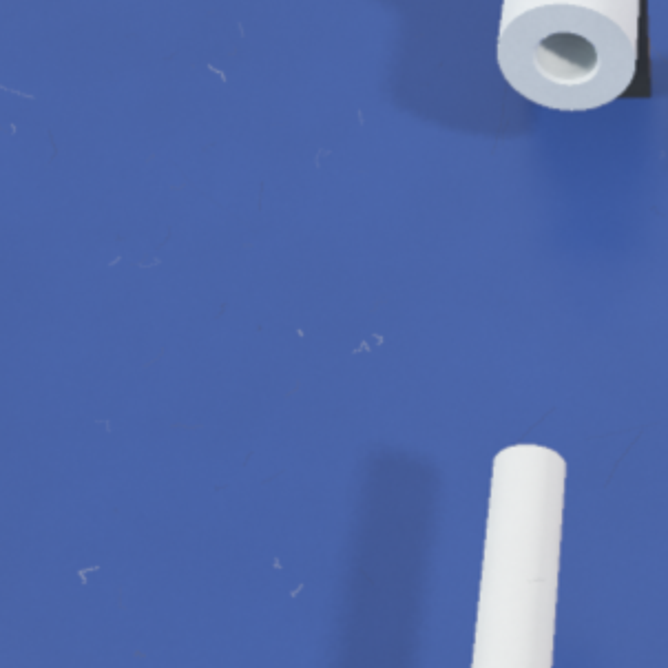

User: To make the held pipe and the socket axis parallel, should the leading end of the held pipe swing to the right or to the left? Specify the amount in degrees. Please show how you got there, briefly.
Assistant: Leading end at x=529, y=464
30 mm back along its center line: x=512, y=656
If it were straight, that would be at x=511, y=657
The difference has a component of 0.9 px to the right
At about 7.64 px/mm, that's 0.9 / 7.64 = 0.1 mm
Its rear end leans asin(0.1 / 30) = 0° that way
Final answer: 0°
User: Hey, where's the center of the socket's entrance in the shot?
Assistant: x=566, y=58
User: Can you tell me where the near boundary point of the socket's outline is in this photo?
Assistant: x=568, y=35
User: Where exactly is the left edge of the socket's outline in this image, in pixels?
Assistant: x=536, y=55
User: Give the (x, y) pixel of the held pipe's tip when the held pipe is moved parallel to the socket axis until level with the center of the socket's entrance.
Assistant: x=567, y=58
